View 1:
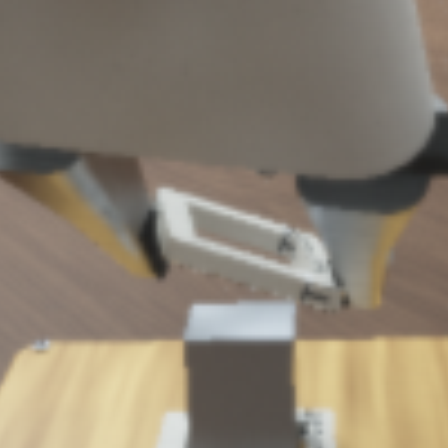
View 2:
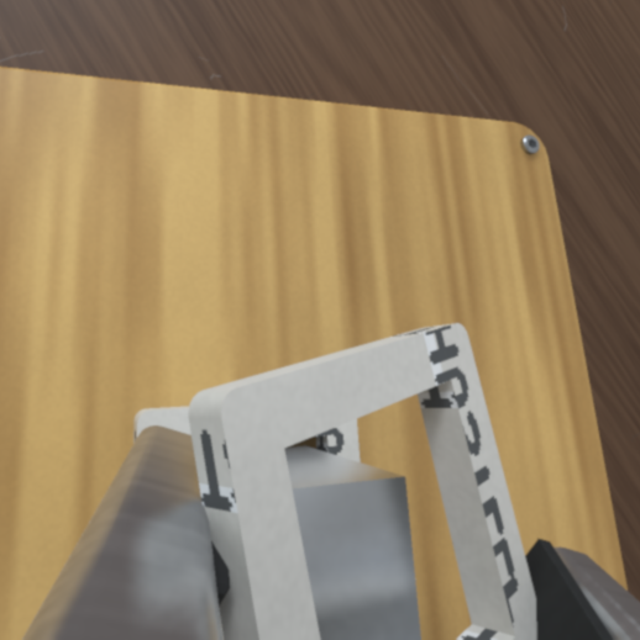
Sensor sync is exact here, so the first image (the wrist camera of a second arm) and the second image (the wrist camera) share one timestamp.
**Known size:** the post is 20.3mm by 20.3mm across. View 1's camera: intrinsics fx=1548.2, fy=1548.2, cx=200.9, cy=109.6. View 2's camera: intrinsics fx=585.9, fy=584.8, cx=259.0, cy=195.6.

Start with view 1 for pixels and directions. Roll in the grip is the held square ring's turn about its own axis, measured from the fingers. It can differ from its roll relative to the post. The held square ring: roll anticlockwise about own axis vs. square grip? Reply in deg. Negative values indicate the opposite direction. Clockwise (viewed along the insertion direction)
30

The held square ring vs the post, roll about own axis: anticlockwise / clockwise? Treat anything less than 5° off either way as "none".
Anticlockwise

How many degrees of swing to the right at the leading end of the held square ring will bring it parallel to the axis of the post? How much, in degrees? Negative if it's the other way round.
22

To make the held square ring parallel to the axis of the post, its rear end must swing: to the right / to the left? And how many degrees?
22° left

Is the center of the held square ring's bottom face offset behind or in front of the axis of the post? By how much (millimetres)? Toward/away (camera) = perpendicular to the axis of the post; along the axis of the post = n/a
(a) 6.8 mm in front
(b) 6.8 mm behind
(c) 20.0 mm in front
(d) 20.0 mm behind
b
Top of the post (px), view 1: (241, 320)
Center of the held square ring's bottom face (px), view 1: (240, 258)
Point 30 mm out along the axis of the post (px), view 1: (235, 168)
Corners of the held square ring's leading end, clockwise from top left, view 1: (151, 207), (309, 257), (338, 315), (162, 260)
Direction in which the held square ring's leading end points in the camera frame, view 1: [-0.34, 0.93, 0.18]
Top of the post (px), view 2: (330, 591)
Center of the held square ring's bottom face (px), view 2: (371, 544)
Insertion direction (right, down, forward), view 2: [-0.31, 0.27, 0.91]
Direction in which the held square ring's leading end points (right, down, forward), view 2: [-0.64, 0.27, 0.72]
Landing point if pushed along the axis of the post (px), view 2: (325, 518)
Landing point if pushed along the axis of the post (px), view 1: (242, 308)
